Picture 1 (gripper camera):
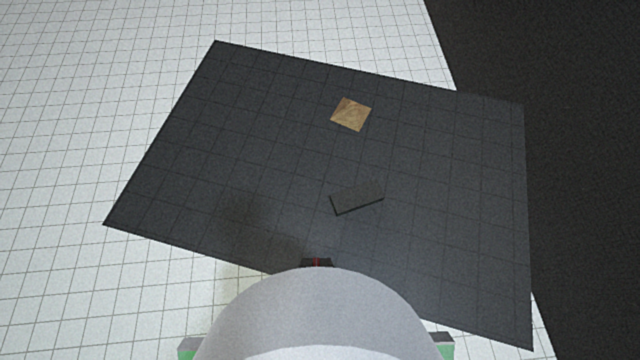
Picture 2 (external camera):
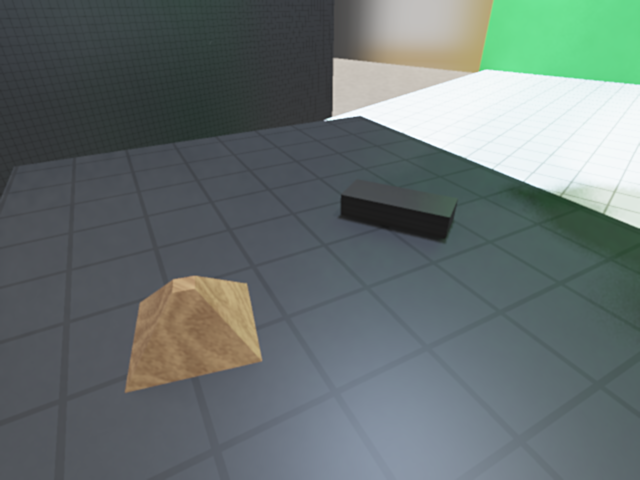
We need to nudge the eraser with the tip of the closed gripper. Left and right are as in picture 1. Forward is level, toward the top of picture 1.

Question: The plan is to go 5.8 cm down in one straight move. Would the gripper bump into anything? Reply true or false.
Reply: false
